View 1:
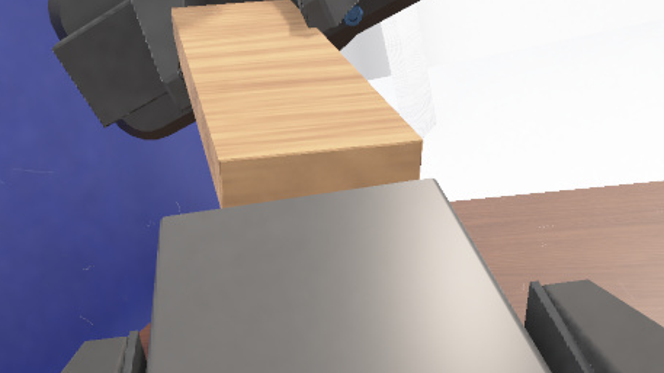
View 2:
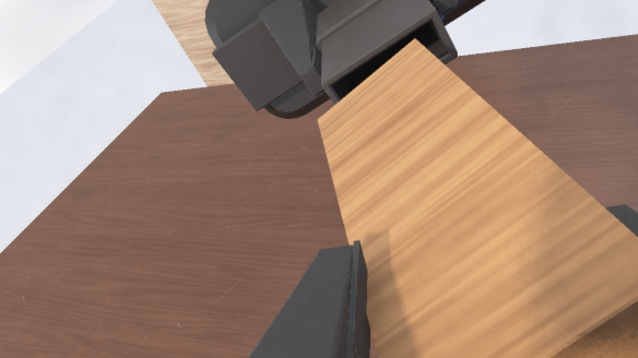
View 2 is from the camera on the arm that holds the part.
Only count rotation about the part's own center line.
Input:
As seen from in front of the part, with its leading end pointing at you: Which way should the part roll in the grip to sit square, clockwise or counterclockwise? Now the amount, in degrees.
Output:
Counterclockwise, 26°
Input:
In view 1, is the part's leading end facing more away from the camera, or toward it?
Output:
Toward
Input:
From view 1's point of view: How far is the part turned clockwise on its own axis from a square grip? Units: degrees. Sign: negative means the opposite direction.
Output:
26
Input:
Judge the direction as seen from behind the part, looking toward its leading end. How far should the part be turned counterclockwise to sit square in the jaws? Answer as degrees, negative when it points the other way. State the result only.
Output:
-26
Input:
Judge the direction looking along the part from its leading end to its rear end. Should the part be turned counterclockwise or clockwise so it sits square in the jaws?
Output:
Counterclockwise
